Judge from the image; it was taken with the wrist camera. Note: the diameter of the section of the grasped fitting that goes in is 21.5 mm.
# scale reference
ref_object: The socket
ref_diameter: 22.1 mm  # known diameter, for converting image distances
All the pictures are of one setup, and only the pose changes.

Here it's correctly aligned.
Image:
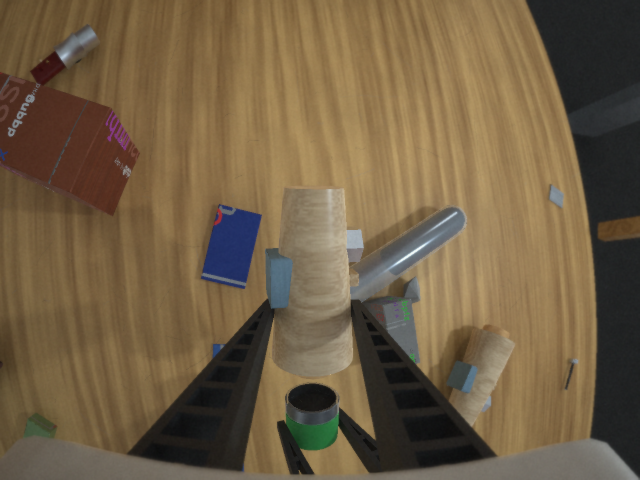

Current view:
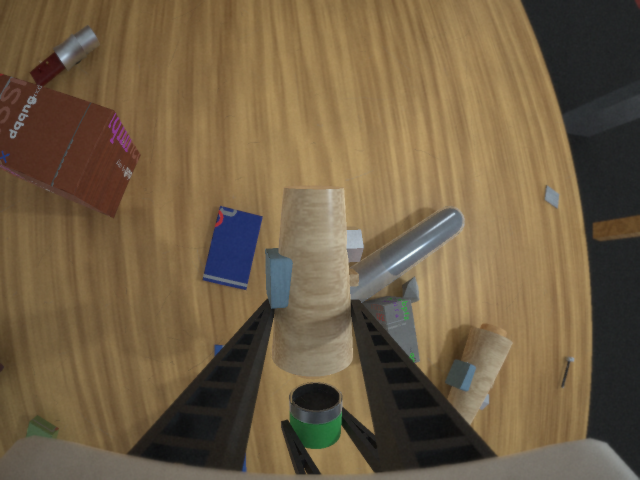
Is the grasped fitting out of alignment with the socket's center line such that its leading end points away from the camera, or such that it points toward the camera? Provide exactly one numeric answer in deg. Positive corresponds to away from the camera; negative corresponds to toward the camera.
0
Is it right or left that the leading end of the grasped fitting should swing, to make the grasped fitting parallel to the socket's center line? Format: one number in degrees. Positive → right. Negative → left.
0

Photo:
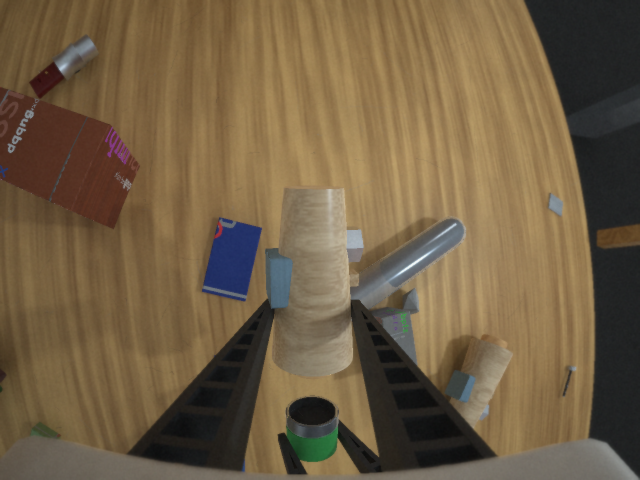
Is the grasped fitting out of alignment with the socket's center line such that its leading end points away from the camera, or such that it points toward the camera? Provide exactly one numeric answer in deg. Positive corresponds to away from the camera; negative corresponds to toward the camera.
0
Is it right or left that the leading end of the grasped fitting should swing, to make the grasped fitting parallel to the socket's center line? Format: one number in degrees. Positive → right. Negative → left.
0

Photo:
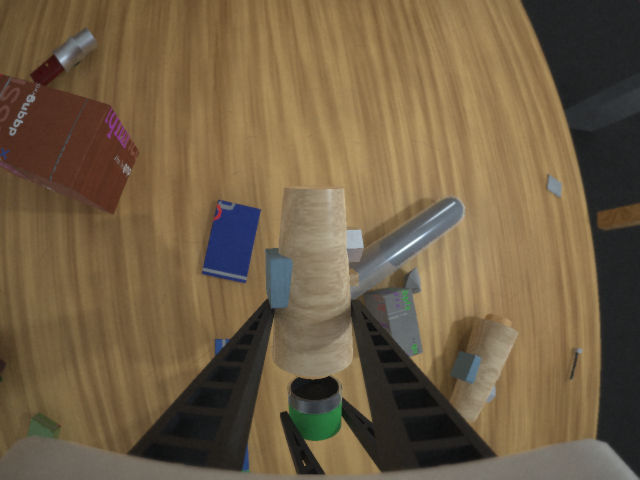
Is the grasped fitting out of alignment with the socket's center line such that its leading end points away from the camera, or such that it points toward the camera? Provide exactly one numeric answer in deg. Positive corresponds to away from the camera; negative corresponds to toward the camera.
+1
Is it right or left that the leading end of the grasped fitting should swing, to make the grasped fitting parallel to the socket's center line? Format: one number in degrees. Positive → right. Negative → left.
+2

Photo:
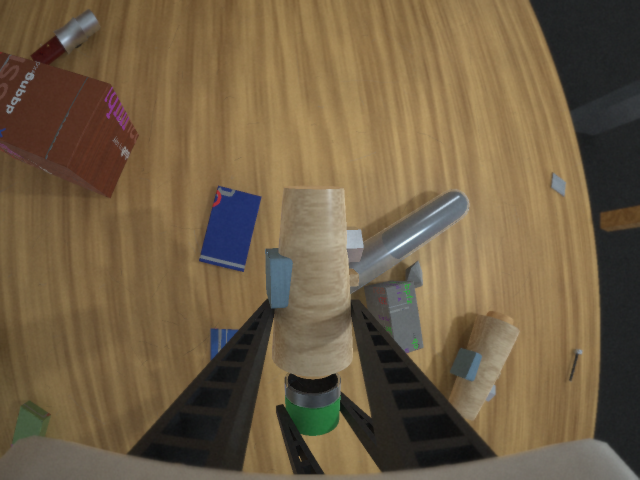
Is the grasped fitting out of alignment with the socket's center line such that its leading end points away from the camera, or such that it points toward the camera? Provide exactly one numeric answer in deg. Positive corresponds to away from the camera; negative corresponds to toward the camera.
0
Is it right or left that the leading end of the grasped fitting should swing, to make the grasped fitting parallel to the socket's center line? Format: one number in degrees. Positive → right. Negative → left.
0

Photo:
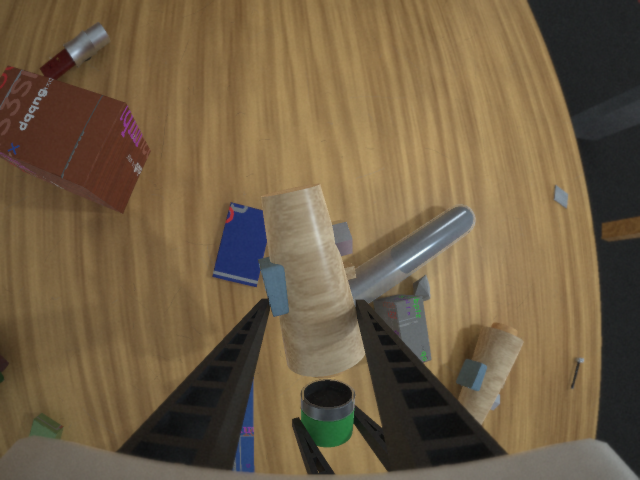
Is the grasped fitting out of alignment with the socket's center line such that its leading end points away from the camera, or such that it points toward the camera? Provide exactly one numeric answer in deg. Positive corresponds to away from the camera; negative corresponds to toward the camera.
+2
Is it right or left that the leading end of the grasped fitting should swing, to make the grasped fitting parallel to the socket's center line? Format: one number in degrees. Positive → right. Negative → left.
-12
